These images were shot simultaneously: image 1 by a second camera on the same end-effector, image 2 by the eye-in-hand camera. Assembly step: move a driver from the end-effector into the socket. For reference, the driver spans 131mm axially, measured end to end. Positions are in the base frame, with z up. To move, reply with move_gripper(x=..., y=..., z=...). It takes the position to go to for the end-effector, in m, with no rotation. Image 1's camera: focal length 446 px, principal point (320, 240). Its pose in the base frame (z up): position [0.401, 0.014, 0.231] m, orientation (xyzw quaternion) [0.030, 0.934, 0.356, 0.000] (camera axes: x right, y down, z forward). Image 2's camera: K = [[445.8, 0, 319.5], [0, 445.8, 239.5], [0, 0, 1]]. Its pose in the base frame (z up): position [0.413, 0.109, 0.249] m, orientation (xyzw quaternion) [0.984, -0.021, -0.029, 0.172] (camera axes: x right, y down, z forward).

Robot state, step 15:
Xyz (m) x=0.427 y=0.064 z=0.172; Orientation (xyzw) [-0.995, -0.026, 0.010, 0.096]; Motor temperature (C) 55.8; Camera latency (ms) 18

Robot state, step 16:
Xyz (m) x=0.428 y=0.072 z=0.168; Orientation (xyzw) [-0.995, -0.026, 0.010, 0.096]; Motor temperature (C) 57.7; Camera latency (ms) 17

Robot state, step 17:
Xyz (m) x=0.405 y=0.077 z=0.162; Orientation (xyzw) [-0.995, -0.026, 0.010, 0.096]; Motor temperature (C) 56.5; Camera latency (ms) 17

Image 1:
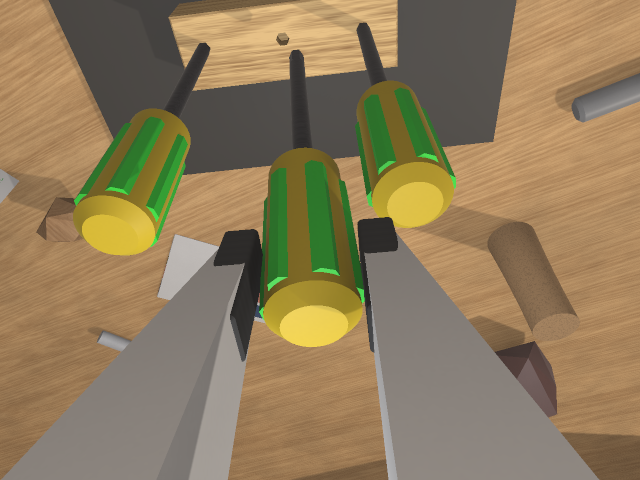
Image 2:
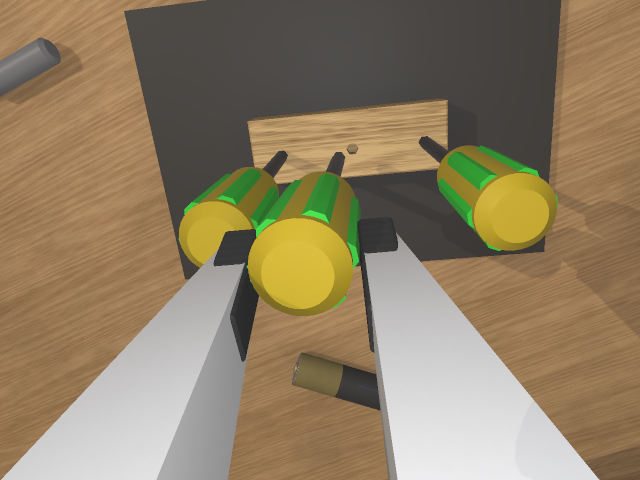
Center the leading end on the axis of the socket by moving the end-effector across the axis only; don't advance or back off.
move_gripper(x=0.411, y=0.077, z=0.162)
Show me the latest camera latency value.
17 ms
